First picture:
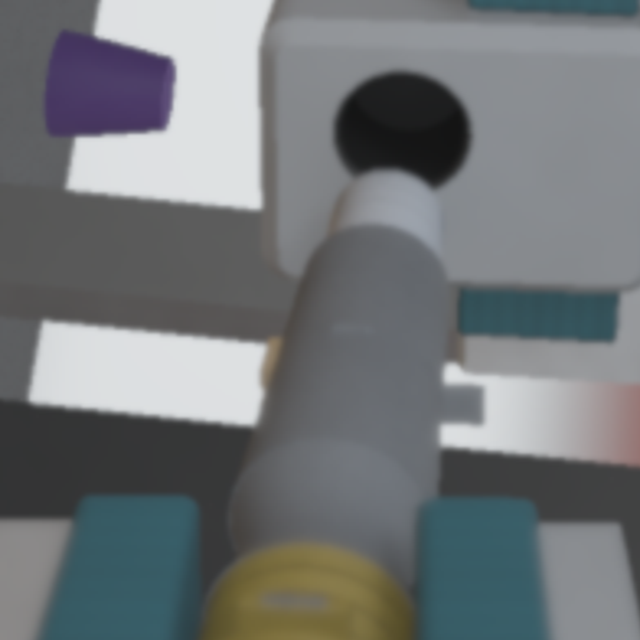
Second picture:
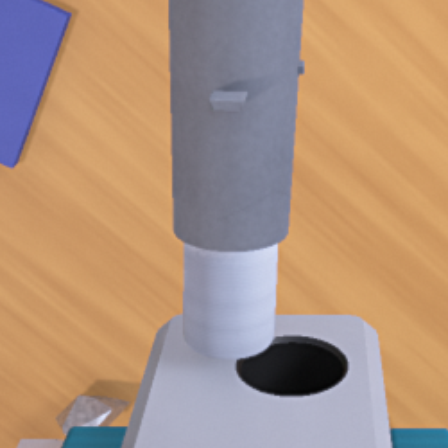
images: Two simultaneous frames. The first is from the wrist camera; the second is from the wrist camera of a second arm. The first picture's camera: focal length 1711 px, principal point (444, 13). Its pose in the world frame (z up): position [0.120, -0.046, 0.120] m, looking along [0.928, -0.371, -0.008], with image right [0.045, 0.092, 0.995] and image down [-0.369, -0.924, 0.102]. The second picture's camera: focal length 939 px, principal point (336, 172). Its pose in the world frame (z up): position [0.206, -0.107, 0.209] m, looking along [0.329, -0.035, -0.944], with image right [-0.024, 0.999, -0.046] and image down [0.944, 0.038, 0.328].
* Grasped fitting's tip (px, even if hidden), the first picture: (388, 219)
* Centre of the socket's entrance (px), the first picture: (402, 134)
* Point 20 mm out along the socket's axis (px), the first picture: (391, 242)
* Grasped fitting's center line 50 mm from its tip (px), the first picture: (323, 569)
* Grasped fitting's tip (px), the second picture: (228, 337)
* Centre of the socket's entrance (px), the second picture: (292, 364)
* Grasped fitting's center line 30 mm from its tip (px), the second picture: (234, 78)
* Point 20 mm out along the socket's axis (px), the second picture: (293, 201)
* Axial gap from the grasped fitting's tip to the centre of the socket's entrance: 3 mm
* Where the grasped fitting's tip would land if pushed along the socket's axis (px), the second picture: (229, 359)
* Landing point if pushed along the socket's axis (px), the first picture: (390, 204)
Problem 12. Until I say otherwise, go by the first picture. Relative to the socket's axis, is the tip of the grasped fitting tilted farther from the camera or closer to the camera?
Farther
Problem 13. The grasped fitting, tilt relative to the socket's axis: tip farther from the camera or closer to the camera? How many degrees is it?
Farther, 2°
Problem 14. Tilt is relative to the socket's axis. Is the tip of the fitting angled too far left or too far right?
Too far right
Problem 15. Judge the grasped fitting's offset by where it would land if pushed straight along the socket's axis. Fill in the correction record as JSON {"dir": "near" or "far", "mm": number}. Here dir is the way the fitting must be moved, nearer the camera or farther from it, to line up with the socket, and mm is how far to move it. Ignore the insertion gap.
{"dir": "near", "mm": 7}
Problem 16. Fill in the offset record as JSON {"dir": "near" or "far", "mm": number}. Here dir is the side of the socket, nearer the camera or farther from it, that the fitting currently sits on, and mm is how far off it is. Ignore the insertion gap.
{"dir": "far", "mm": 7}
